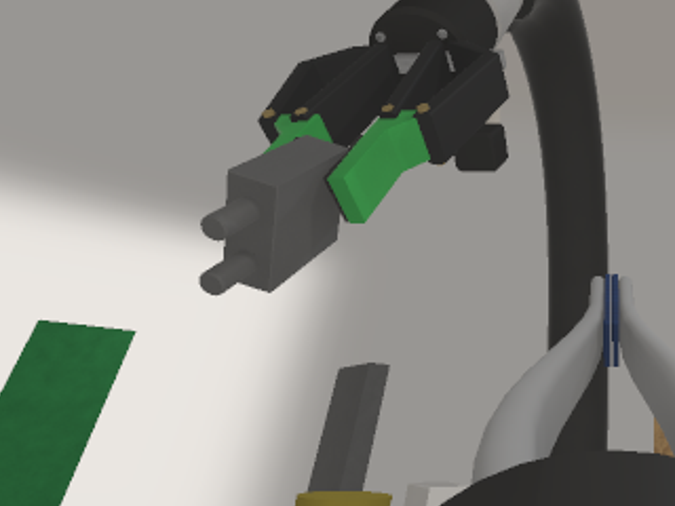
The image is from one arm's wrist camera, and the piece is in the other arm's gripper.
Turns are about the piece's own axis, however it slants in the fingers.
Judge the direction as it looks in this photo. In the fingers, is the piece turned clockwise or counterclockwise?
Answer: Clockwise

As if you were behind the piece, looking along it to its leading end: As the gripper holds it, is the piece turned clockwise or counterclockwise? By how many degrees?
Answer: 20° counterclockwise

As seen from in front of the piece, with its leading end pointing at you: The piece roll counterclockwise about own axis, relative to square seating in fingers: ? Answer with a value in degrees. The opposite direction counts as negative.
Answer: -20

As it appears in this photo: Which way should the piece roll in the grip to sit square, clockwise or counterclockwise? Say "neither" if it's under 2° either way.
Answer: Counterclockwise
